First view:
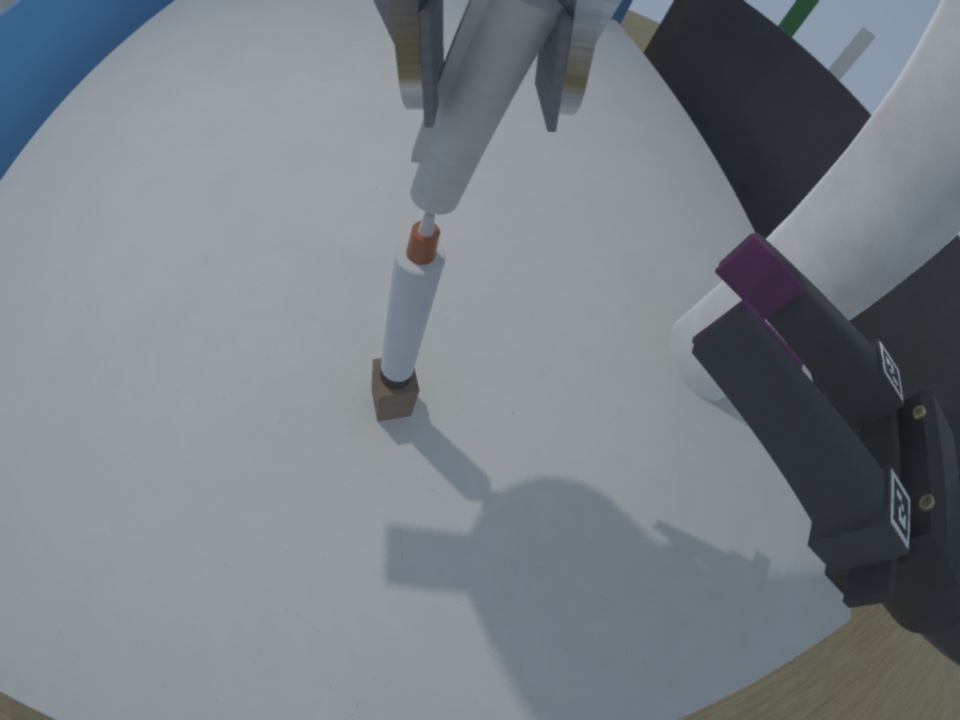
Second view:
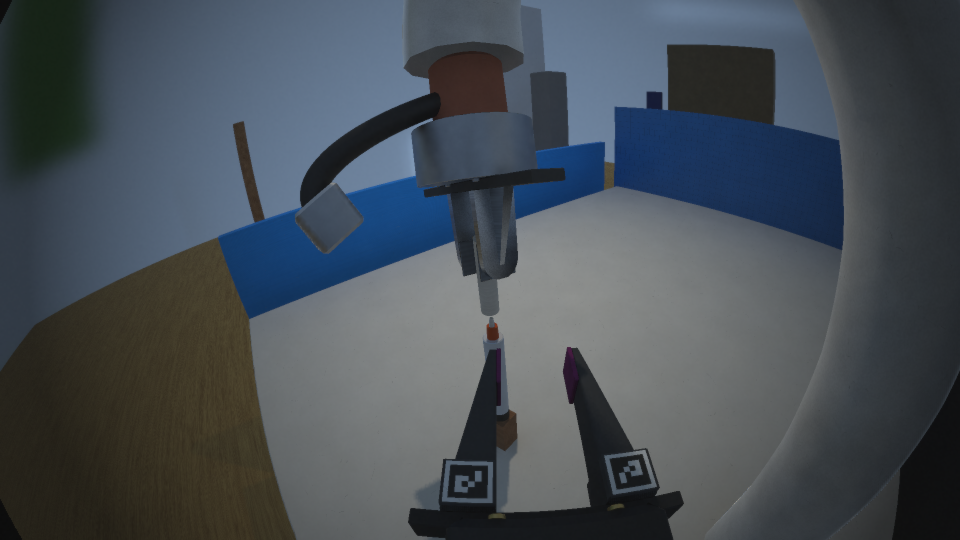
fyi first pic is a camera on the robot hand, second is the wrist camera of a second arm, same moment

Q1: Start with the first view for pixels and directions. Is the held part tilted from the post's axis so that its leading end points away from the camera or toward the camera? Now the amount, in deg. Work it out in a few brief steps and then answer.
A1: If it were straight, the held part would be seen about 48° from end-on
It's seen about 45° from end-on
Its top leans 48 - 45 = 3° toward the camera, so its leading end points away from the camera
So: 3 degrees away

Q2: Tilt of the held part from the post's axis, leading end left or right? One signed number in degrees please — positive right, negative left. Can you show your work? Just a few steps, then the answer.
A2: Leading end at [434, 196]
50 mm back along its center line: [518, 15]
If it were straight, that would be at [489, 1]
The difference has a component of 31.3 px right
At about 5.98 px/mm, that's 31.3 / 5.98 = 5.2 mm
Its top leans asin(5.2 / 50) = 6° that way, so its leading end points left
So: -6
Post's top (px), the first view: [429, 214]
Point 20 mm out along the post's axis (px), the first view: [445, 153]
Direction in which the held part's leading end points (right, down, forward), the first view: [-0.35, 0.33, 0.88]
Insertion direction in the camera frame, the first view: [-0.26, 0.40, 0.88]
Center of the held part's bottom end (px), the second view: [490, 310]
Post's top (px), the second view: [491, 318]
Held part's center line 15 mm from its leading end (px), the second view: [488, 292]
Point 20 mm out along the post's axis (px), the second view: [488, 292]
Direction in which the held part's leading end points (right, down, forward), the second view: [0.06, 0.84, 0.54]
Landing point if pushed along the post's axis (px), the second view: [491, 318]
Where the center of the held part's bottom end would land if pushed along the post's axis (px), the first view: [429, 214]
